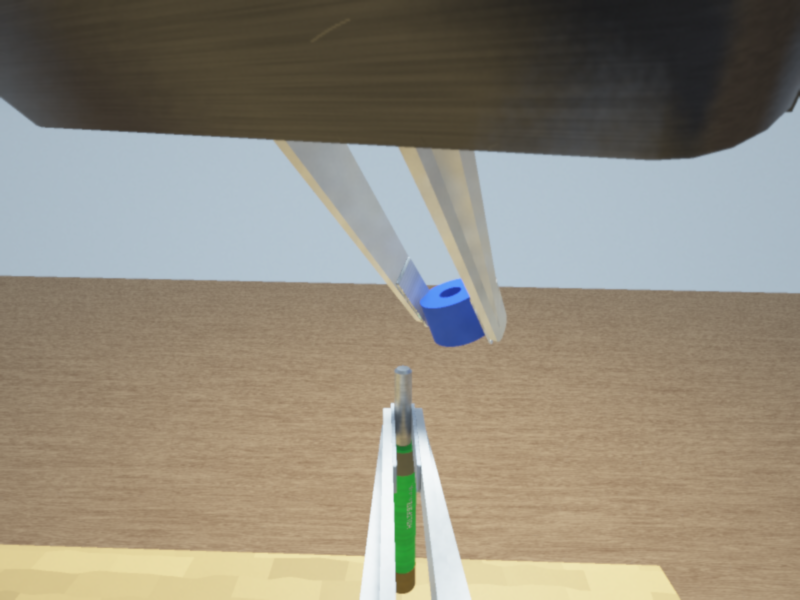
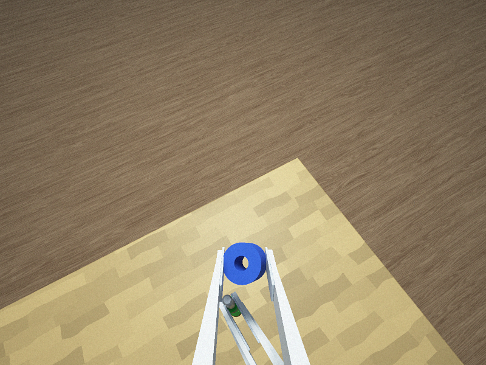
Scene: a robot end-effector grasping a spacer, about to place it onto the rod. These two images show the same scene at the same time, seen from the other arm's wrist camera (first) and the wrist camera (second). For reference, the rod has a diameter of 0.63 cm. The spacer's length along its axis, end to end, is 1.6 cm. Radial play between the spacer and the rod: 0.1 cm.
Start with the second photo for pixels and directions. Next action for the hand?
Swing the spacer's rear end 15° right and 14° up in the image, pivoting on its leading end. Move the spacer 1.36 cm left and 2.02 cm down in the image. Then push it straight on.
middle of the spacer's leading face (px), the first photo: x=463, y=330
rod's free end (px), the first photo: x=403, y=368
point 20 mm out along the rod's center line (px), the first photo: x=403, y=314
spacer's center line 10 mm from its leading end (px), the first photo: x=455, y=306
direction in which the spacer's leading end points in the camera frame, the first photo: [0.34, 0.88, 0.34]
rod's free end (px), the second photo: x=227, y=299
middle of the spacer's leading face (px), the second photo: x=249, y=262
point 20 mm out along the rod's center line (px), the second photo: x=223, y=296
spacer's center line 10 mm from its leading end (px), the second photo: x=244, y=262
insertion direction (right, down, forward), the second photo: [0.04, 0.48, 0.88]
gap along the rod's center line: 1.04 cm
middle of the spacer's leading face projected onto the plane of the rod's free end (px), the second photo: x=249, y=265
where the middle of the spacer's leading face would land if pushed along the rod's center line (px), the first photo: x=462, y=356

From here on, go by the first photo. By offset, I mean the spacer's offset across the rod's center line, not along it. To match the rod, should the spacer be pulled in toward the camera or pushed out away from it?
Pulled in

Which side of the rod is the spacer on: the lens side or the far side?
the far side
